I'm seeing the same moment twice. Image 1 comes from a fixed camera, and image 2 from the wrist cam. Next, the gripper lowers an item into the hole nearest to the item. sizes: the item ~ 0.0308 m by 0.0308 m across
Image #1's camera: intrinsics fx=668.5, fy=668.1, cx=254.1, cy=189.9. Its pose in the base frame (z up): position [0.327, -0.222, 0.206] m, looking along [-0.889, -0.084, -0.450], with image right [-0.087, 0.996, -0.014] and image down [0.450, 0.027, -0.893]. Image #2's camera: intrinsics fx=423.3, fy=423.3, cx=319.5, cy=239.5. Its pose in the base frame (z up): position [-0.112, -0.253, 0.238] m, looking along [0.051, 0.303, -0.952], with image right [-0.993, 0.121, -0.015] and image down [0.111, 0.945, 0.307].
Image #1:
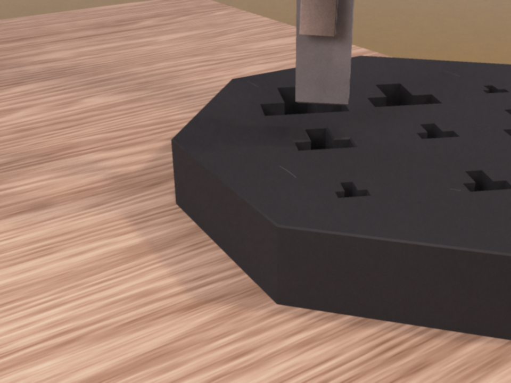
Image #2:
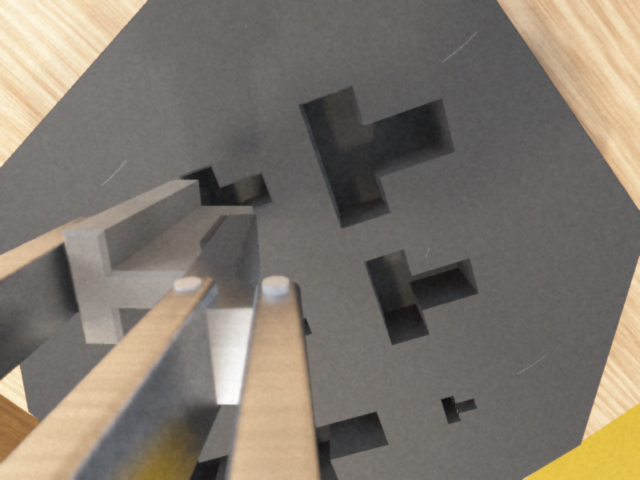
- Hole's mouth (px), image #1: (321, 137)
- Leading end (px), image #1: (324, 95)
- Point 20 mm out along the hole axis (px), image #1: (322, 107)
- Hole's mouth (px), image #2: (231, 200)
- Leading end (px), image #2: (215, 217)
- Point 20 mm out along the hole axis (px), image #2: (221, 210)
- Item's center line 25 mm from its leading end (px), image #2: (194, 236)
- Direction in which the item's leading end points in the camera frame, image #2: [0.06, -0.31, 0.95]
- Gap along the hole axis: 27.8 mm
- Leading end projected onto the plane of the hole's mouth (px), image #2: (230, 202)
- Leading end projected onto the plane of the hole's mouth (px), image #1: (322, 137)
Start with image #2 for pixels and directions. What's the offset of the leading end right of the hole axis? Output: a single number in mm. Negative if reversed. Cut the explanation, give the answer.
-0.5
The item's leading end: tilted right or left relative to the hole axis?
Right
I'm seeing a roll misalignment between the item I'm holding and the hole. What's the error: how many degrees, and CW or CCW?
18° CW
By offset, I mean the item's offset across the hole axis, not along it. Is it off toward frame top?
No
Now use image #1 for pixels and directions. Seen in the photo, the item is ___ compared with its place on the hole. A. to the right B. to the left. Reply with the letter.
A
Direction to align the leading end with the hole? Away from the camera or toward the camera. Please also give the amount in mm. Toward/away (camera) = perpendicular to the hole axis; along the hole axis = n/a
Away, 0.6 mm
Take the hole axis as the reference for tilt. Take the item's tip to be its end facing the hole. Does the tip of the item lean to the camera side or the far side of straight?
It leans to the far side, by 2°.
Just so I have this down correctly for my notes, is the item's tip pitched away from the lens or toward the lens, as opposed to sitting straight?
Away
